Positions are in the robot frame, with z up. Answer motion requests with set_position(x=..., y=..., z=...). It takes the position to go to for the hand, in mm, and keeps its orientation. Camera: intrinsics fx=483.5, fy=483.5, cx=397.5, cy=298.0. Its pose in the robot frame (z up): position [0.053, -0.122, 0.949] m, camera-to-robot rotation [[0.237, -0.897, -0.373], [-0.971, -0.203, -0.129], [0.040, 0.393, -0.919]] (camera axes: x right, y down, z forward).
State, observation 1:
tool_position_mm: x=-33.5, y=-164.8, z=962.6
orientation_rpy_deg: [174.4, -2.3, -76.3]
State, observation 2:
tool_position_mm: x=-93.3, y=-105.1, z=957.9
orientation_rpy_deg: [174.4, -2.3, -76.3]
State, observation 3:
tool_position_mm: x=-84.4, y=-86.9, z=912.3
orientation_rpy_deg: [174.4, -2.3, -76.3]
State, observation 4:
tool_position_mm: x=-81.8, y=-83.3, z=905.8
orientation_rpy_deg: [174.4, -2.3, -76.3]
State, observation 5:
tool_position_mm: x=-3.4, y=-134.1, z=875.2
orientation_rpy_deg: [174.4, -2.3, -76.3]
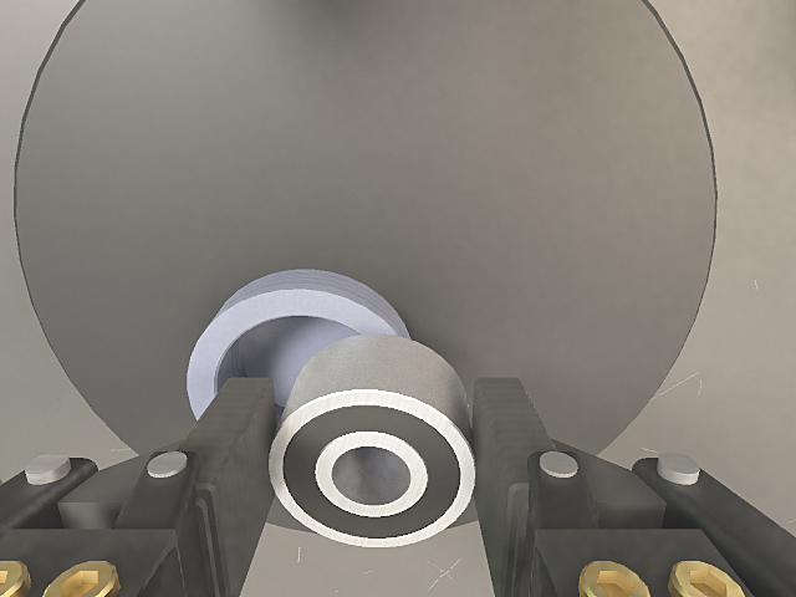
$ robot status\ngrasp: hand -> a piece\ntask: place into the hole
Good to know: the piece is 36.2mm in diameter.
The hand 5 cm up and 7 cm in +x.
set_position(x=66.6, y=-134.1, z=925.2)
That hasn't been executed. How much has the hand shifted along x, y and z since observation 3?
x=81.0, y=-47.2, z=-37.1
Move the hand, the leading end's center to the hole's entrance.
set_position(x=-5.6, y=-118.4, z=871.3)
